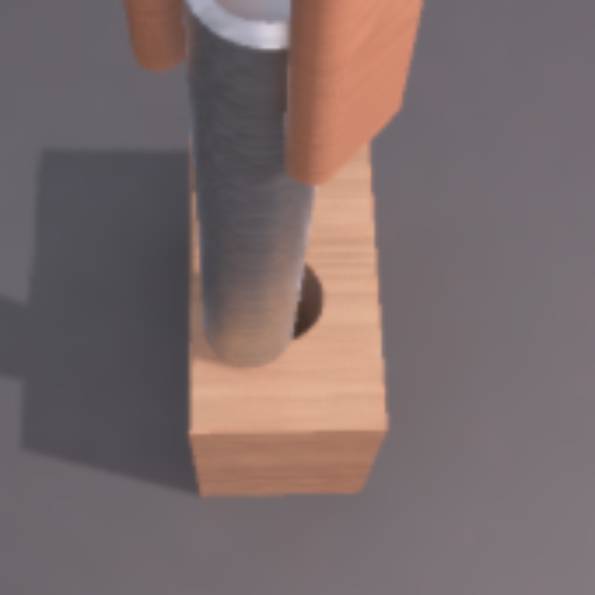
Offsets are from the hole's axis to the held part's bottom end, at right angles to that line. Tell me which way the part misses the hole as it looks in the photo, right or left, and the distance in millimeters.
Left, 5 millimeters

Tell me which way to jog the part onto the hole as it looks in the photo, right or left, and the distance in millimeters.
Right, 5 millimeters

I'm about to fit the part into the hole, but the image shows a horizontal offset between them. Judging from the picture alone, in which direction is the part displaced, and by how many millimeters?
Left, 5 mm.

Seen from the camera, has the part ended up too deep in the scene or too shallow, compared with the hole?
Too shallow

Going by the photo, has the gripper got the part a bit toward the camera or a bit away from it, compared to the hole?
A bit toward the camera, 8 mm.
